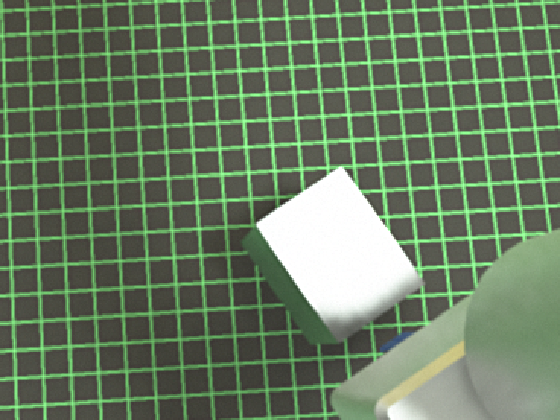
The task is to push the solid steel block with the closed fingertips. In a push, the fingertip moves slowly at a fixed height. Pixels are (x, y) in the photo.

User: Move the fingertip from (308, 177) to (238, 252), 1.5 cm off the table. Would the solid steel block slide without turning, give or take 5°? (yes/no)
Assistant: no
